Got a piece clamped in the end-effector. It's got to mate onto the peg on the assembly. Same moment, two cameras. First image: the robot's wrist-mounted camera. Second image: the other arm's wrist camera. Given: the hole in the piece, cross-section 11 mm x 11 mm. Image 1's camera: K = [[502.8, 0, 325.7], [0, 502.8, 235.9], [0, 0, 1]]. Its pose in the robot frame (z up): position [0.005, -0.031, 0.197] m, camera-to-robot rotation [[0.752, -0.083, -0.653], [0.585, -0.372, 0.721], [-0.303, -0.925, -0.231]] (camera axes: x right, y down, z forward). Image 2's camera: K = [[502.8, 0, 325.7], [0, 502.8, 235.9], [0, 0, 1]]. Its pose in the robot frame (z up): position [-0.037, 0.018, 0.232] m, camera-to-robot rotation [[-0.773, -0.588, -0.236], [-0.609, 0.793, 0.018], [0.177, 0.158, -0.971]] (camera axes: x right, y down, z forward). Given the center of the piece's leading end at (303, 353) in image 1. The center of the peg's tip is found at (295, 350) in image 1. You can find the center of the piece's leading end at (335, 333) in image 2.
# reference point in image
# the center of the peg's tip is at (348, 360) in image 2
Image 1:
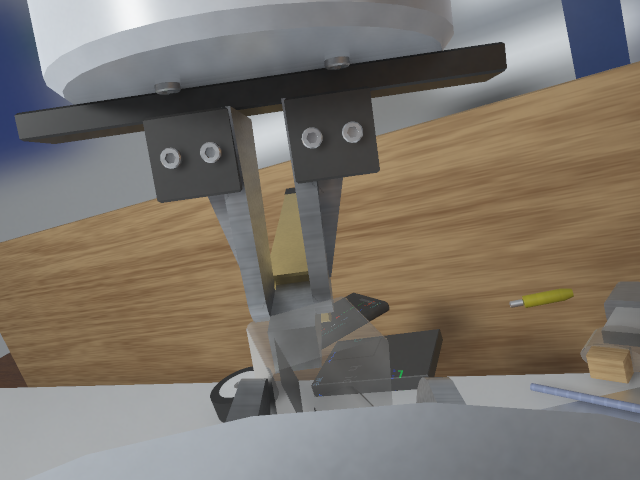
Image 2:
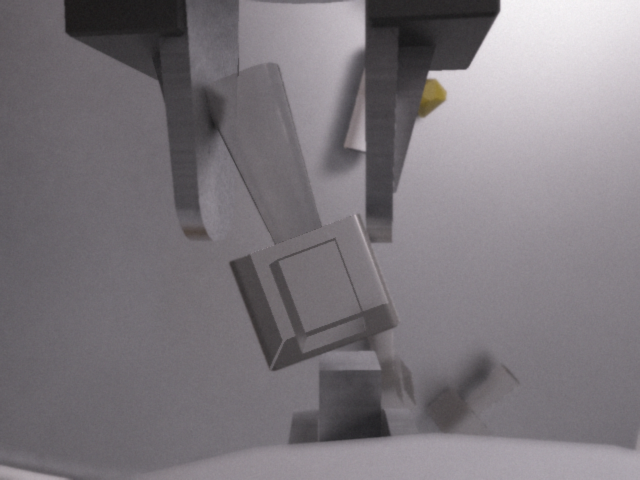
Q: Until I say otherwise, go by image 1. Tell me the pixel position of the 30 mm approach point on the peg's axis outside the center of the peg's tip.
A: (287, 451)

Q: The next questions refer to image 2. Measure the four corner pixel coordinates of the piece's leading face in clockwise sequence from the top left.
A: (284, 339), (388, 301), (402, 325), (268, 374)

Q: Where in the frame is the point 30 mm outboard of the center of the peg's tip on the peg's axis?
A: (348, 186)

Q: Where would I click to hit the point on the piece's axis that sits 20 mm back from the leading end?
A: (293, 222)

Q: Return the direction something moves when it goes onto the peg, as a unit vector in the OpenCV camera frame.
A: [0.00, 1.00, 0.07]

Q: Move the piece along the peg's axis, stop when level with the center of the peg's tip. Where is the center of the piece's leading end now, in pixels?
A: (335, 364)

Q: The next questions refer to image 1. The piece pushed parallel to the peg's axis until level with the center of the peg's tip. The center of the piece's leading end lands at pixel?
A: (304, 339)

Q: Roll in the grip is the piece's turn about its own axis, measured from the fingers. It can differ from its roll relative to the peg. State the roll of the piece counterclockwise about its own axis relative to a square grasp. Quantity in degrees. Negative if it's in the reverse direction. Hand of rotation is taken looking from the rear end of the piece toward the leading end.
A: +6

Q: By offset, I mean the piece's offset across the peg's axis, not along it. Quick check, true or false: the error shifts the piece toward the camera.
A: True

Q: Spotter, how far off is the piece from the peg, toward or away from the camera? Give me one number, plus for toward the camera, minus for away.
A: +2.6 mm

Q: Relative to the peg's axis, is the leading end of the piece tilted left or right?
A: left

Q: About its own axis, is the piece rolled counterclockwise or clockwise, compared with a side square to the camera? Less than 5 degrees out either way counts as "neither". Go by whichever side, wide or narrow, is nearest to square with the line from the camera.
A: clockwise

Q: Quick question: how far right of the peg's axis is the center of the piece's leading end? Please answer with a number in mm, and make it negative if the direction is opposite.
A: +1.8

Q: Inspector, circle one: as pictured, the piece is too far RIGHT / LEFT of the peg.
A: Right

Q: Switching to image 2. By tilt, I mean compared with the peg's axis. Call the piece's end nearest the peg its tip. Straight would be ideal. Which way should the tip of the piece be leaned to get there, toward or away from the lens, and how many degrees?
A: Away from the lens, 2°

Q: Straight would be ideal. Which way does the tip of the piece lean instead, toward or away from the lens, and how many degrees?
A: Toward the lens, 2°
